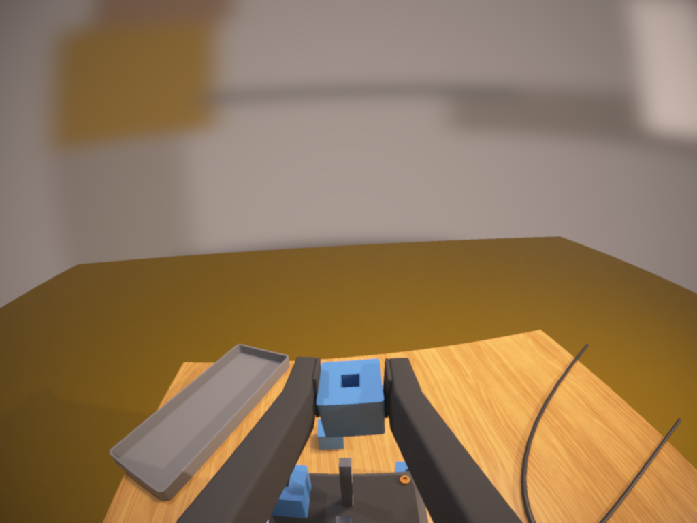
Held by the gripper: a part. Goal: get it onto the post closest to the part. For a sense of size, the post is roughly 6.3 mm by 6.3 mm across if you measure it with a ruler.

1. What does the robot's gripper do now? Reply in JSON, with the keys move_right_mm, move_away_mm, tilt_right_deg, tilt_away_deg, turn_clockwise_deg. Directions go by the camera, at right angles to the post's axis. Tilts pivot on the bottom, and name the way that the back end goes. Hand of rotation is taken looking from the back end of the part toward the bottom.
{"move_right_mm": -5.6, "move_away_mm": -2.6, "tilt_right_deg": 4, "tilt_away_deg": 6, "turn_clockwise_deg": 0}
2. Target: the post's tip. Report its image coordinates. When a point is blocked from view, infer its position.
(345, 462)
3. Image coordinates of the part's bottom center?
(354, 414)
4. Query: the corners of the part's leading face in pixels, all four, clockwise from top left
(328, 395), (381, 392), (385, 434), (324, 437)
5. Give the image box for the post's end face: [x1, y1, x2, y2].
[338, 457, 351, 466]
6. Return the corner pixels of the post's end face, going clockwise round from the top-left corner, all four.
(339, 457), (351, 457), (351, 466), (338, 466)
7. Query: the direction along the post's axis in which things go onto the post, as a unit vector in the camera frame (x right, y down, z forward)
[0.03, 0.96, 0.29]
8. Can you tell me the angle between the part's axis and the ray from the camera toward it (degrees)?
39.7
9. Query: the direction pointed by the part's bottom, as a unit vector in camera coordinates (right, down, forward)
[0.10, 0.92, 0.39]
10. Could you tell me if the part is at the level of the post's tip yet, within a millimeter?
No
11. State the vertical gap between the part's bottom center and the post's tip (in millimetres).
32.9
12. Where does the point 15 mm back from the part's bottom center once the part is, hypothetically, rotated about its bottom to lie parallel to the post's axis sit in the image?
(354, 389)
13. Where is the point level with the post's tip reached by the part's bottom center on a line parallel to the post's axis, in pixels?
(356, 457)
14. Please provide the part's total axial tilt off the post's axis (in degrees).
7.2
